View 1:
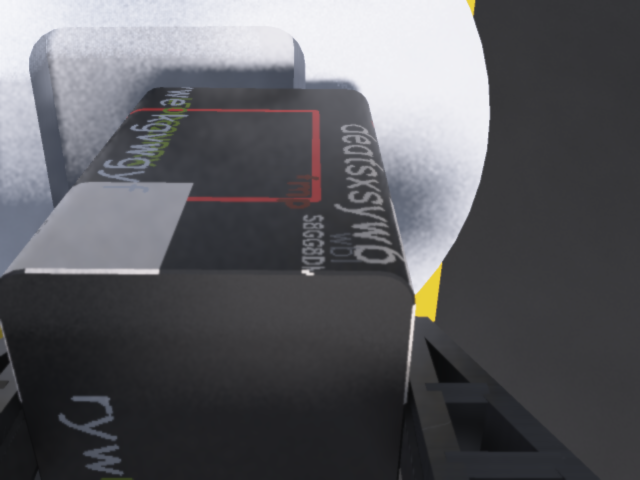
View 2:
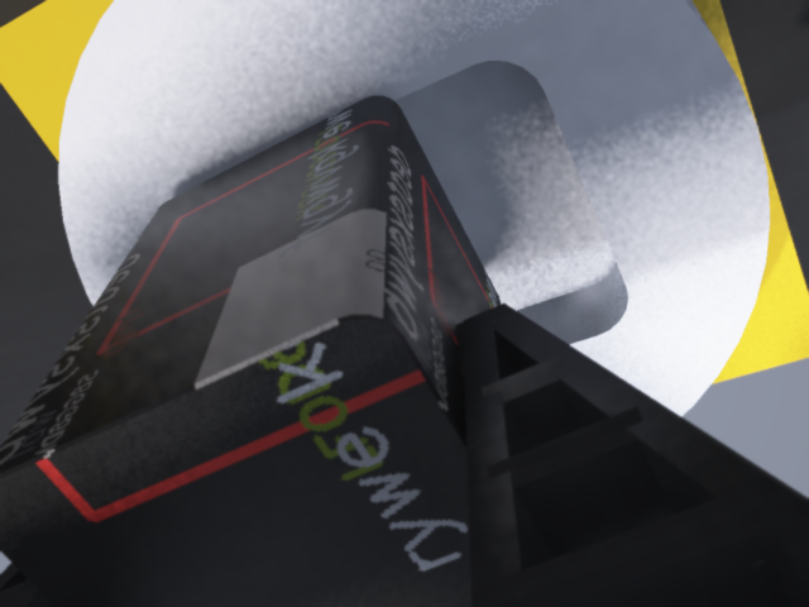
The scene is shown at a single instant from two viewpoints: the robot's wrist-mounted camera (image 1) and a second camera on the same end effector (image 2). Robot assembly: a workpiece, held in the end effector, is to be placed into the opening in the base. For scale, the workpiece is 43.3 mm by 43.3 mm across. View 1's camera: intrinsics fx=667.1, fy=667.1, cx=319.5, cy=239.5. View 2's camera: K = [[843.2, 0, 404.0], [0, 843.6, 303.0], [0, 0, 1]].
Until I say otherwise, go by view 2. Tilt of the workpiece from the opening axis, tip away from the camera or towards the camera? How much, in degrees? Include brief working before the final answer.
If it were straight, the workpiece would be seen about 33° from end-on
It's seen about 26° from end-on
Its rear end leans 33 - 26 = 7° towards the camera, so its tip points away from the camera
Answer: 7° away
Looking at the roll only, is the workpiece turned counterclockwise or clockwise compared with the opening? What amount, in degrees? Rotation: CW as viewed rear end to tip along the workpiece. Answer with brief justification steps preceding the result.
Across its tip, its midline runs from (221, 318) to (453, 207)
Matched to the opening, that would run from (220, 316) to (453, 208)
So it's rolled about 1° counterclockwise
Answer: 1° counterclockwise
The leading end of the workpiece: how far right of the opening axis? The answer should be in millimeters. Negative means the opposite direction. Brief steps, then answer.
Tip at (333, 264), opening at (438, 249)
Gap along the axis ≈ 5.0 mm
Pushed straight in, it lands at (339, 249)
Its miss has a component of 94.8 px left
Scale that way ≈ 6.01 px/mm
Offset = 94.8 / 6.01 = 15.8 mm
Answer: -15.8
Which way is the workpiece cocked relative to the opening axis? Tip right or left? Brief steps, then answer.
Tip at (333, 264)
50 mm back along its center line: (303, 460)
If it were straight, that would be at (242, 485)
The difference has a component of 51.4 px right
At about 8.93 px/mm, that's 51.4 / 8.93 = 5.8 mm
Its rear end leans asin(5.8 / 50) = 7° that way, so its tip points left
Answer: left
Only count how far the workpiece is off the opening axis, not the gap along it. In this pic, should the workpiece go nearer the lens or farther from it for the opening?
Nearer
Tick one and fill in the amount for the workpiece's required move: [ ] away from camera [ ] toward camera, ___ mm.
Toward camera, 5.7 mm
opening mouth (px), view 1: (179, 157)
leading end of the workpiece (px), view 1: (258, 193)
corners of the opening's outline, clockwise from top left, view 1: (21, 27), (306, 25), (302, 259), (65, 275)
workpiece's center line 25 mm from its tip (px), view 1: (247, 253)
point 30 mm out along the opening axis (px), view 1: (176, 223)
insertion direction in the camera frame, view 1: [-0.17, -0.46, 0.87]
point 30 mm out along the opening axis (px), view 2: (415, 358)
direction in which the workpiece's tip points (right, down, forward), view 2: [-0.01, -0.47, 0.88]
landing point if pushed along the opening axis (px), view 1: (256, 183)
